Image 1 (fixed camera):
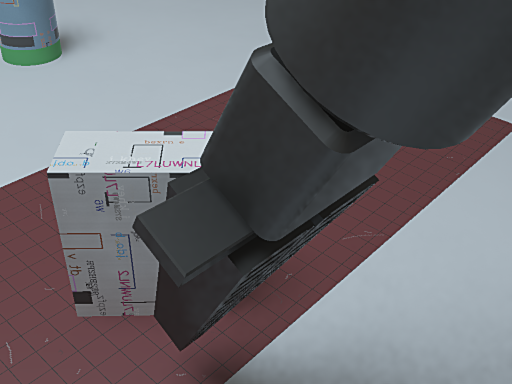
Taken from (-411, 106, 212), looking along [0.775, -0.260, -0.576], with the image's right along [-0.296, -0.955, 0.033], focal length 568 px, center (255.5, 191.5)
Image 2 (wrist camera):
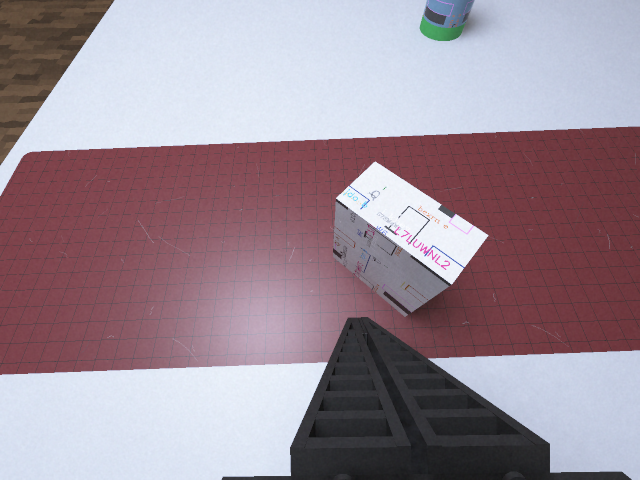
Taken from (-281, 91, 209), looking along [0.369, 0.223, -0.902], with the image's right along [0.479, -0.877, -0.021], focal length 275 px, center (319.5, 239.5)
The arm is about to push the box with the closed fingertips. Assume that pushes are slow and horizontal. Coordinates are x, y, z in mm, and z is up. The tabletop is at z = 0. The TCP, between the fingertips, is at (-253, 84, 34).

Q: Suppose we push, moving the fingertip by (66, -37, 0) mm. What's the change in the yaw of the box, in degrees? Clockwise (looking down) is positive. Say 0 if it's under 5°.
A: -46
